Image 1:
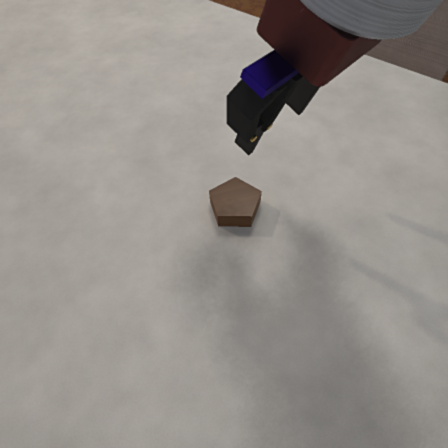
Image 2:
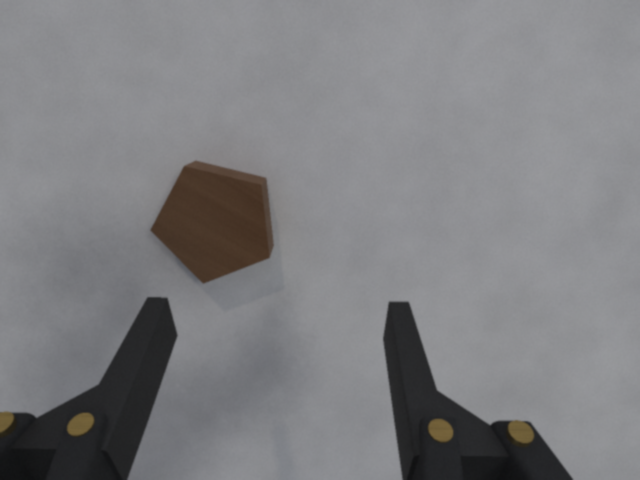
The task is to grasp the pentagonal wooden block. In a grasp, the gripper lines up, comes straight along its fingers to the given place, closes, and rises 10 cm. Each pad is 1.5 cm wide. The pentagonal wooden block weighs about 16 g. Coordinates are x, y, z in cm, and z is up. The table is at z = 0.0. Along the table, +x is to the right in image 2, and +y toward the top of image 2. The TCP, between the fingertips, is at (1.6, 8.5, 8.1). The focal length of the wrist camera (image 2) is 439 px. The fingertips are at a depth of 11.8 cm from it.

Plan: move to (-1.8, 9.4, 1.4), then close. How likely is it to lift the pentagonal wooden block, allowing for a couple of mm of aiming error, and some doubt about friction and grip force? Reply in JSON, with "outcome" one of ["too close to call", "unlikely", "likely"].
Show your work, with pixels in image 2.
Open fingertips: (140, 218) and (280, 221)
Their height above the table: 1.4 cm
Way in: clear.
The fingers overlap it by 0.6 cm from their tips.
Width at the pads: 4.7 cm
Once gripped, the pads press on it head-on.
Weight: about 16 g
Center of mass: (218, 220)
The pads can hold that.
Answer: {"outcome": "likely"}
